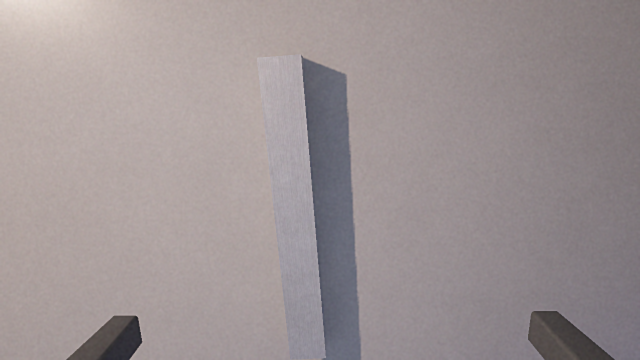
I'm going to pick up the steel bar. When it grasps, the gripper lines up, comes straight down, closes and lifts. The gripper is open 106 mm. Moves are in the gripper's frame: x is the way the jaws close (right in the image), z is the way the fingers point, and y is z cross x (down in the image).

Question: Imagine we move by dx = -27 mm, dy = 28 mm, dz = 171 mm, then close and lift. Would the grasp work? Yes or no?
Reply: Yes

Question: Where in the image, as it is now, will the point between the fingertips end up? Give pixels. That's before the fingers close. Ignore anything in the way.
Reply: [294, 213]

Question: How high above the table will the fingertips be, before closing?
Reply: 4 mm
